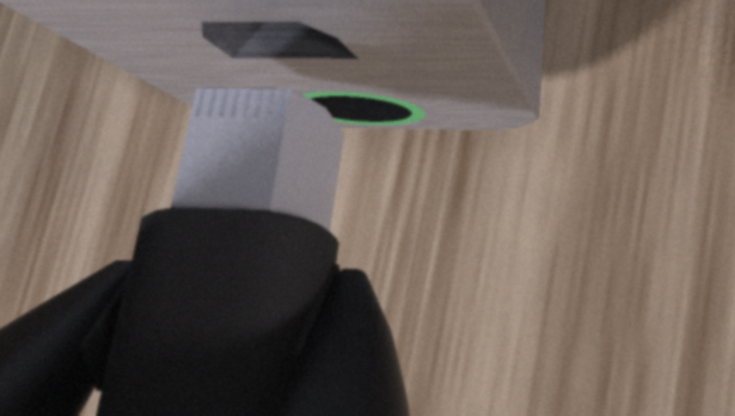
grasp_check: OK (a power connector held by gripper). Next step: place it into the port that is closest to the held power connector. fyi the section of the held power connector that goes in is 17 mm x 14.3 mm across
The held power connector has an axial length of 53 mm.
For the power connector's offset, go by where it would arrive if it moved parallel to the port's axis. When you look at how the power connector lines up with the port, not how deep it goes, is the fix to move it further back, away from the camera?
No

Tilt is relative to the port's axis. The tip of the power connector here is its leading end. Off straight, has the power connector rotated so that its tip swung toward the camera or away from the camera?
Away from the camera

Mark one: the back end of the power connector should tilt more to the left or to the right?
right

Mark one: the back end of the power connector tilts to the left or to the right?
left
